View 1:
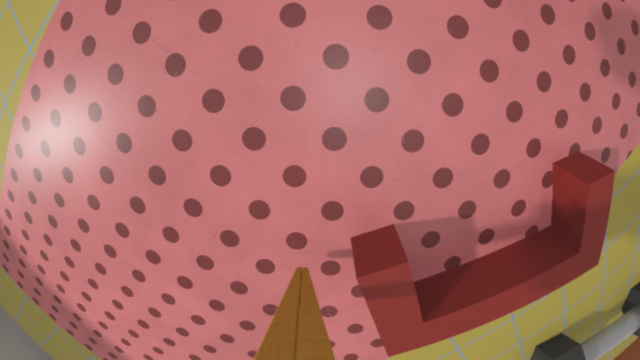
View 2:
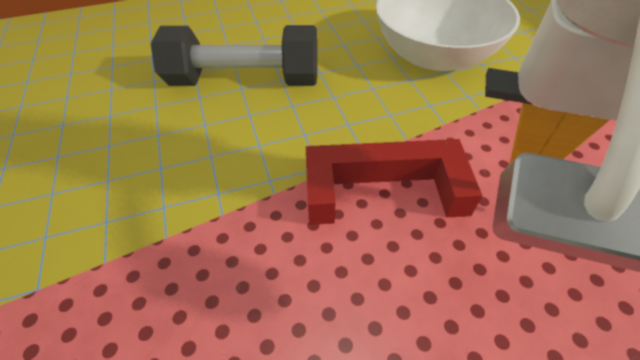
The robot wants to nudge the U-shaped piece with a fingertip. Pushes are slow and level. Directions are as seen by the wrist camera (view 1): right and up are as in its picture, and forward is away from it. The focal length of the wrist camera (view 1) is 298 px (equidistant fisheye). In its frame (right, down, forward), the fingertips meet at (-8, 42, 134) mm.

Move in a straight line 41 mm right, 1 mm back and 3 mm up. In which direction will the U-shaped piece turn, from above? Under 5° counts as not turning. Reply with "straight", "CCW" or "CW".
straight

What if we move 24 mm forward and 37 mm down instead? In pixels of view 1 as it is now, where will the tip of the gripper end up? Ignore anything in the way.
(305, 317)
